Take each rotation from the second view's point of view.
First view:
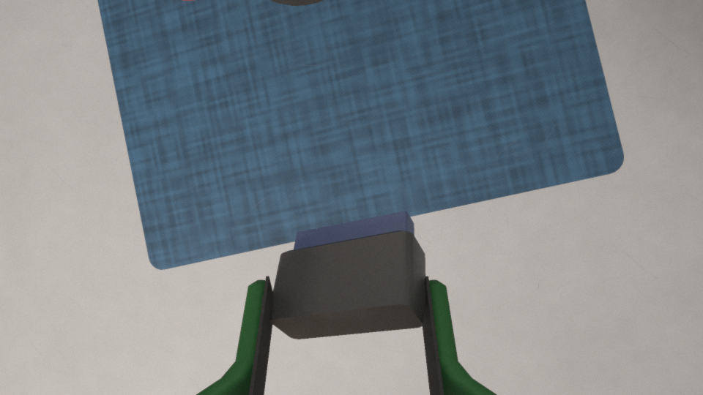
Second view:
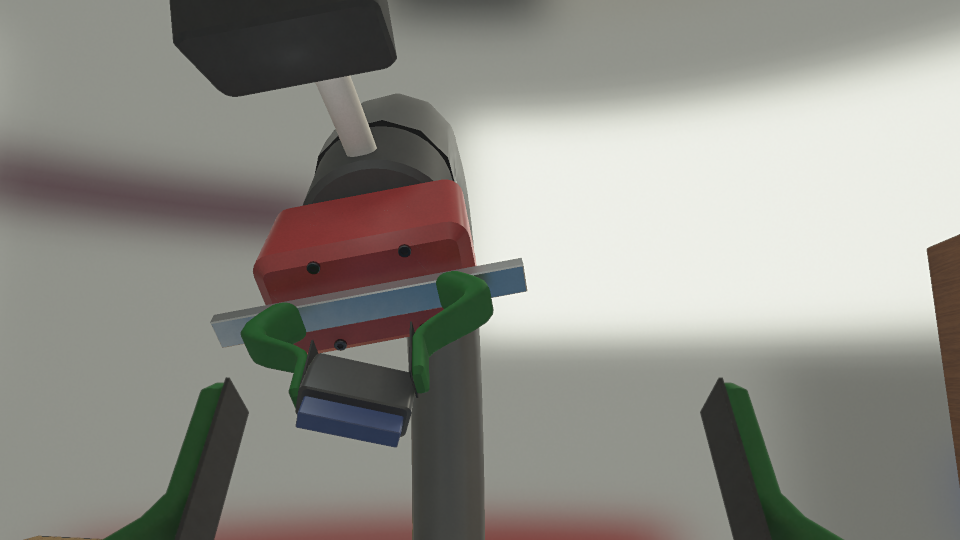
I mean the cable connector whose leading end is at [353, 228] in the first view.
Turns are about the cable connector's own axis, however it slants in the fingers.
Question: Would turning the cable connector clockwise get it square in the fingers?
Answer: No
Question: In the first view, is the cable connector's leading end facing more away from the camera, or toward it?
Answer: Away
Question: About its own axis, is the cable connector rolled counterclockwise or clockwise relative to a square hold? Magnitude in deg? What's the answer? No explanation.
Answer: Clockwise, 24.6°
